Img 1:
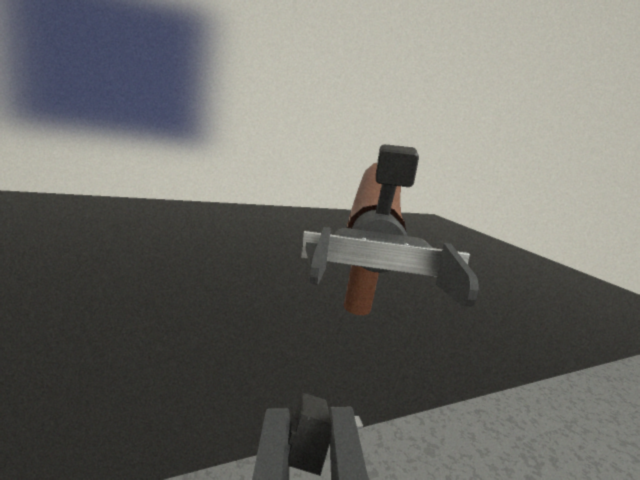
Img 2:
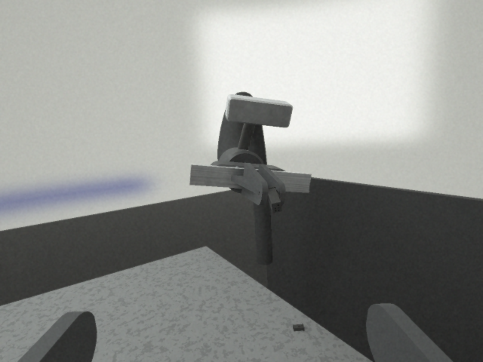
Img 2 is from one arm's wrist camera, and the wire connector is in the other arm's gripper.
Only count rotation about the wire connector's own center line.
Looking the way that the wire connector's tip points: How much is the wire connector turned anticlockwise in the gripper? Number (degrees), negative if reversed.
-18

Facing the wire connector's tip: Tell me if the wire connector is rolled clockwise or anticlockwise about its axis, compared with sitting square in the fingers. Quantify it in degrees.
18 deg anticlockwise
